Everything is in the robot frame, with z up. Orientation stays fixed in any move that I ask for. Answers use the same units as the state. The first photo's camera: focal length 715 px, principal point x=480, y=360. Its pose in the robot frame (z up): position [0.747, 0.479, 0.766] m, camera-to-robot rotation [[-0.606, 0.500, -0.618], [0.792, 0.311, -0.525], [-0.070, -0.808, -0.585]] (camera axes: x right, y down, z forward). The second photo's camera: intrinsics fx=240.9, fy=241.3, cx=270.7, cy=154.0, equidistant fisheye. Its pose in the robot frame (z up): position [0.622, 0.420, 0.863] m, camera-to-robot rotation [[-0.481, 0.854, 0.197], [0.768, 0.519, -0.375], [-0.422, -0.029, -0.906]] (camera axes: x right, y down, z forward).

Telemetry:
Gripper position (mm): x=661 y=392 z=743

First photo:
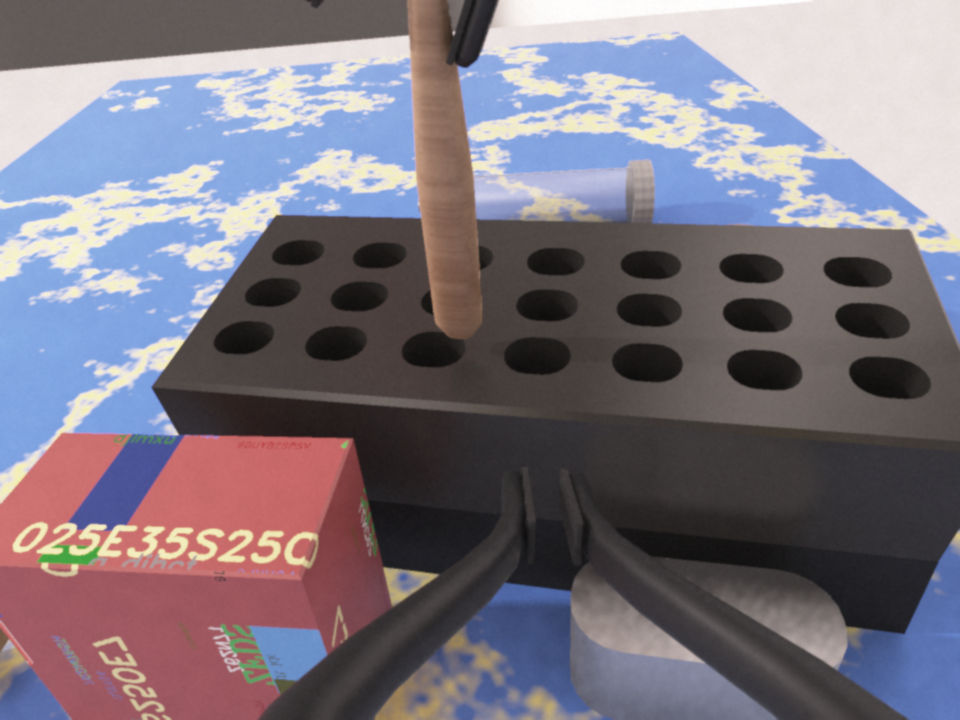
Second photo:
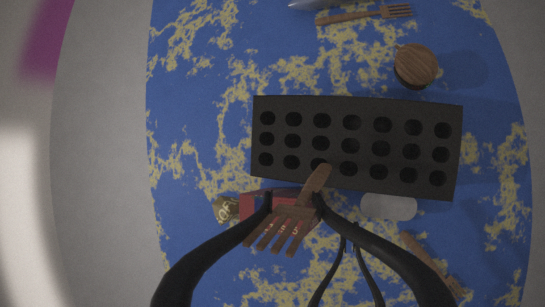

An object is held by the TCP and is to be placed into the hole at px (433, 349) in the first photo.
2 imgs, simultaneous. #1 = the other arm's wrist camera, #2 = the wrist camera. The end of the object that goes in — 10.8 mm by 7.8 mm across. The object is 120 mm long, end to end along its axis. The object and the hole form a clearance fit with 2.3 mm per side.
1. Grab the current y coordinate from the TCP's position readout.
392 mm
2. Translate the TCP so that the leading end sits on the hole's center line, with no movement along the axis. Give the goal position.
x=664 y=386 z=743
